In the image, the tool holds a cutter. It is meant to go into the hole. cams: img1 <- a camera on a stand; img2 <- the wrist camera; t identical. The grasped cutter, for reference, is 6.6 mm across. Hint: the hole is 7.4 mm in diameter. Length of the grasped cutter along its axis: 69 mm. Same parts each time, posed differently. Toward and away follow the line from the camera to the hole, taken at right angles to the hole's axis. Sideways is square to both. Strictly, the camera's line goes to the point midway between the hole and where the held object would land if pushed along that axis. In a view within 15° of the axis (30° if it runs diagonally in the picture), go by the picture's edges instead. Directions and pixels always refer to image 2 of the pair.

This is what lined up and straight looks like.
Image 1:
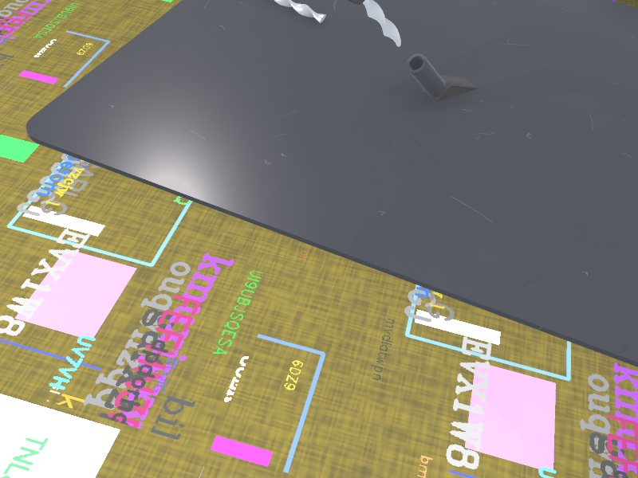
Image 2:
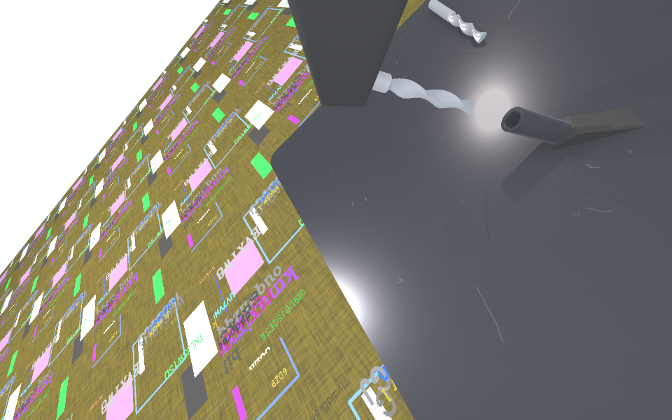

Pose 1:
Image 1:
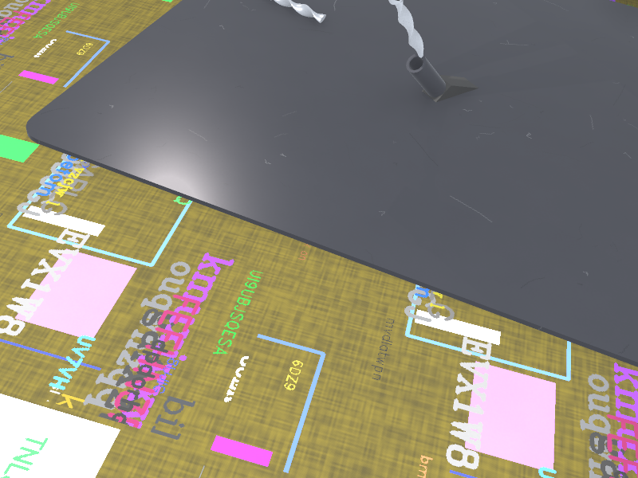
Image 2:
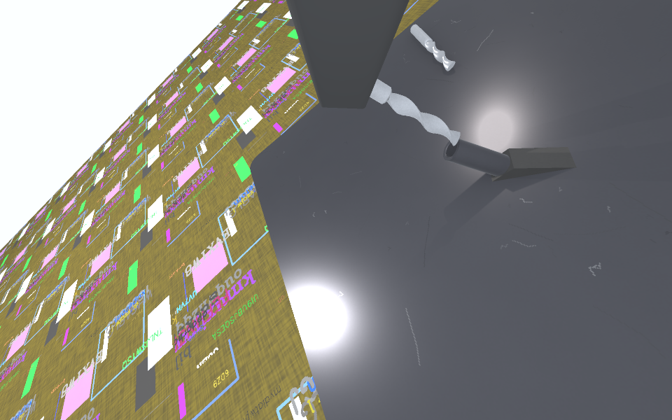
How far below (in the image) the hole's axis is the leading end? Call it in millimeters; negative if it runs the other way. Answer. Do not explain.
-4.7
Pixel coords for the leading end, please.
[456, 139]
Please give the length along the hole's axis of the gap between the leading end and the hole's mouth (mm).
1.1

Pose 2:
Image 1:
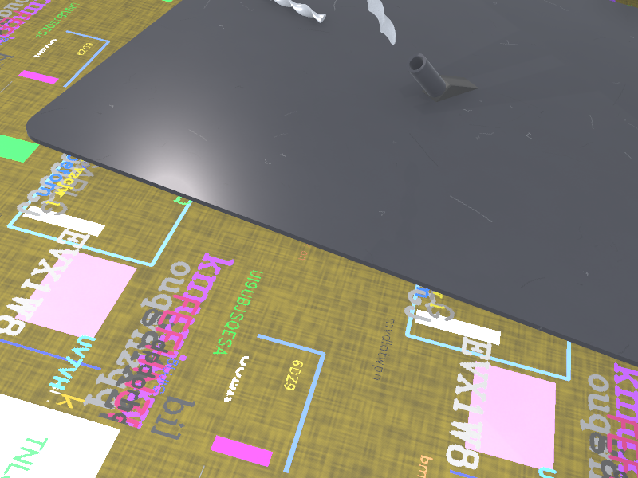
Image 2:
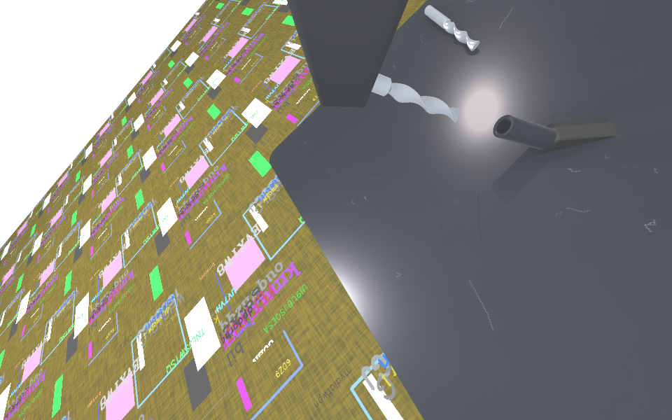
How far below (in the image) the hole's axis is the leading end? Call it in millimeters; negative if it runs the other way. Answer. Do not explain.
1.1
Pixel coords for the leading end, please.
[456, 115]
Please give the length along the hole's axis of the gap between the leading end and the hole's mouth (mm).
26.3

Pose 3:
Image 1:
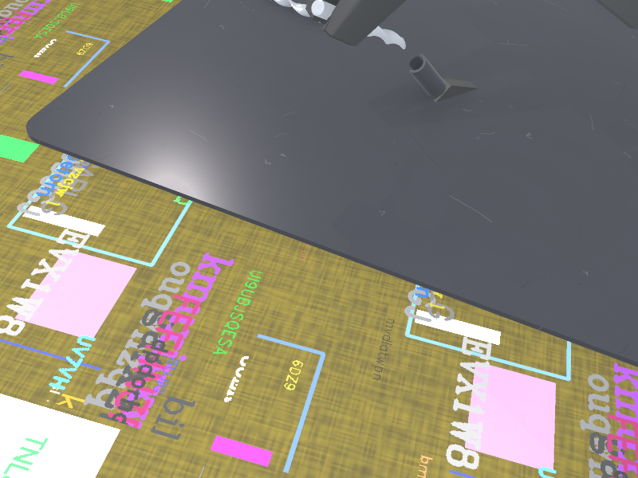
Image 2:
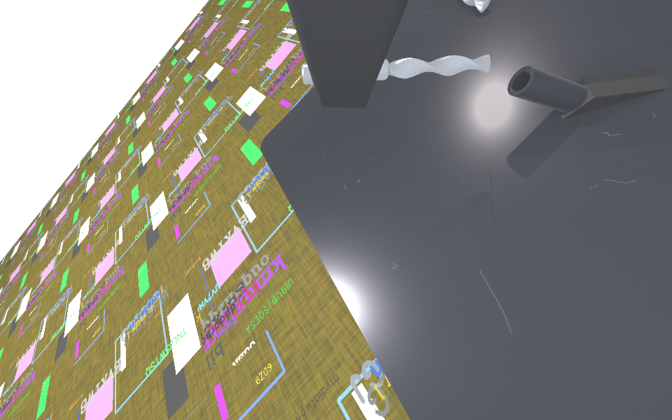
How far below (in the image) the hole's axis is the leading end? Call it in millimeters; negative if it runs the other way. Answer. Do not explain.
-1.8
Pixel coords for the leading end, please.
[487, 63]
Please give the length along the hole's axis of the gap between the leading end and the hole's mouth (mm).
16.5

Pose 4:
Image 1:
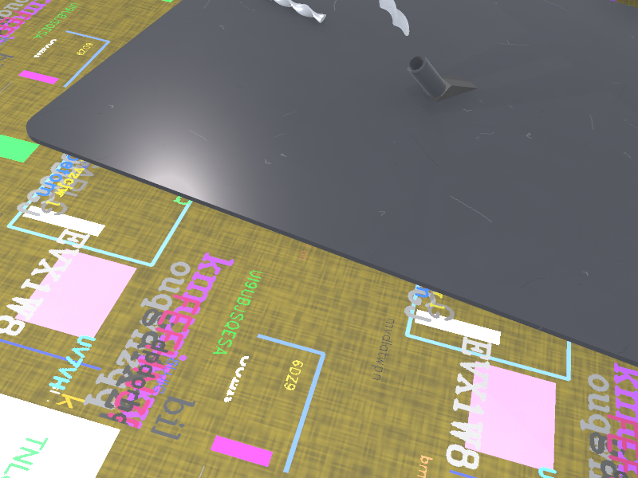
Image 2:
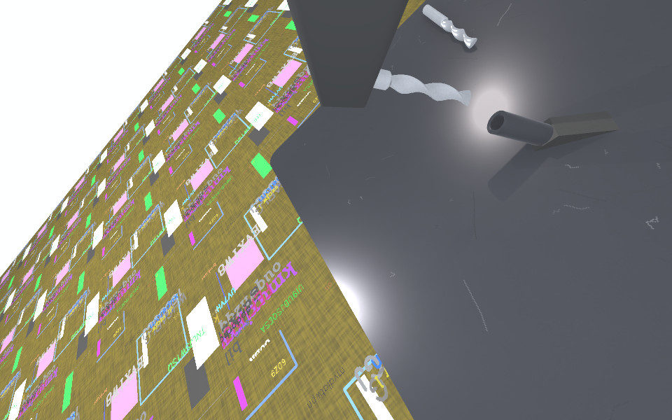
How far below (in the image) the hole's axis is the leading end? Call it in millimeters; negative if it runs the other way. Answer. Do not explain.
-6.0
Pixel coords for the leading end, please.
[468, 98]
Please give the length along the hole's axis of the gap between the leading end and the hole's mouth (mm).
21.6
